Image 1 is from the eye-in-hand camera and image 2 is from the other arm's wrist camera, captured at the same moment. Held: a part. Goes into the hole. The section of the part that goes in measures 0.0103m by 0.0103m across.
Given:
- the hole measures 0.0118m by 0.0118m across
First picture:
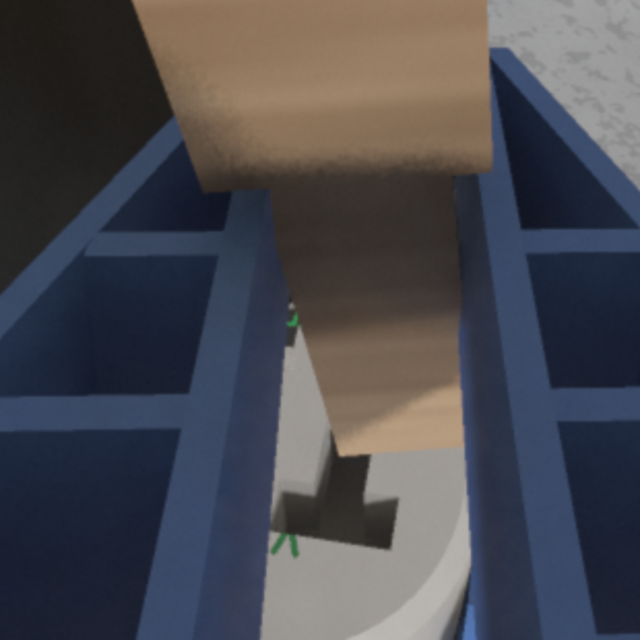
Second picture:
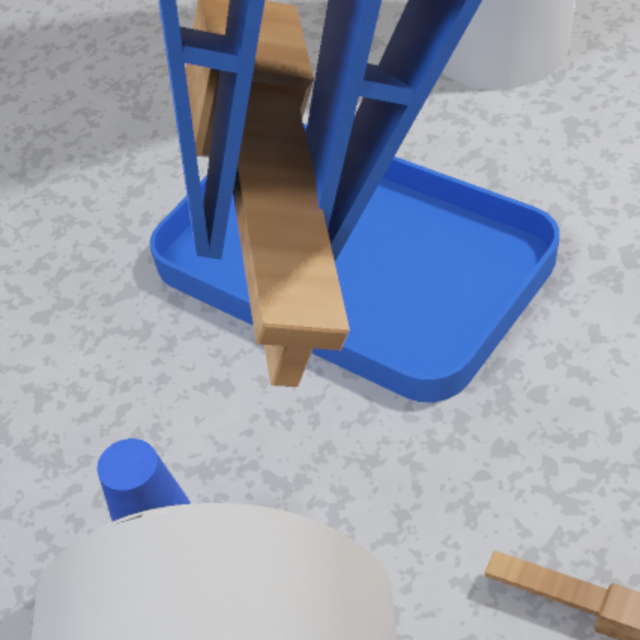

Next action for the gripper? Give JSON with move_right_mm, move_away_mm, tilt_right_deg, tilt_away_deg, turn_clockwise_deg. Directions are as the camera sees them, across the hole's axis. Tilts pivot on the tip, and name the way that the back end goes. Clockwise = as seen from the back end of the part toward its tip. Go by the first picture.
{"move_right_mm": -5.5, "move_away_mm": 2.3, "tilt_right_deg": 5, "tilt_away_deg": -1, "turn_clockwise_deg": 11}
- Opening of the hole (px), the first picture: (341, 476)
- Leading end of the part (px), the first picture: (405, 385)
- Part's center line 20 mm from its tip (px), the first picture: (385, 272)
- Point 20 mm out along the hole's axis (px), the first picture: (338, 401)
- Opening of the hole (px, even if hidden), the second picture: (252, 585)
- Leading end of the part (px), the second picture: (295, 359)
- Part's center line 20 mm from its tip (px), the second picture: (274, 241)
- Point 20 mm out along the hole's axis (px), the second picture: (248, 430)
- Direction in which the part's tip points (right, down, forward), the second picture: [0.13, 0.85, -0.50]
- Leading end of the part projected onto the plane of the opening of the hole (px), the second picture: (309, 578)
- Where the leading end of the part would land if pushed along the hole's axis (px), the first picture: (397, 500)
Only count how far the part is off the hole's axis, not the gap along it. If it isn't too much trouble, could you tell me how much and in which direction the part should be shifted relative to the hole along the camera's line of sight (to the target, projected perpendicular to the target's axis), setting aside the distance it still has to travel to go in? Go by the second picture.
0.9 mm away from the camera
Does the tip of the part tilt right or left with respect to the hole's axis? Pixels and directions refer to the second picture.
Right
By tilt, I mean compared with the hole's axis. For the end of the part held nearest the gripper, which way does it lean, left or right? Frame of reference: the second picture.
left
